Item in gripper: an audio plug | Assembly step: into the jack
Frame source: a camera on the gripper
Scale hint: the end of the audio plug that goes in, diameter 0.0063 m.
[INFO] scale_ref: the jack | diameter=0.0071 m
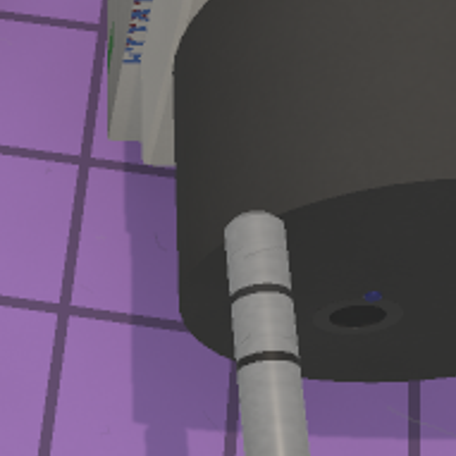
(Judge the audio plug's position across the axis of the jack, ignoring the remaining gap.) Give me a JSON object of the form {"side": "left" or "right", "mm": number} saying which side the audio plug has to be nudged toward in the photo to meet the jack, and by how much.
{"side": "right", "mm": 11.0}
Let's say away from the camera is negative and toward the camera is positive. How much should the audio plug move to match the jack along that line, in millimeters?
-30.0 mm
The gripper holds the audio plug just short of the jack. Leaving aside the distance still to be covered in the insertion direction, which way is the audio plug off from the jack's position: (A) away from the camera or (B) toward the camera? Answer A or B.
B
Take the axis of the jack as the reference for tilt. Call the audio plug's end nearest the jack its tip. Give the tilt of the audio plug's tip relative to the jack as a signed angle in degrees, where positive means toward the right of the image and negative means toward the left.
-2°
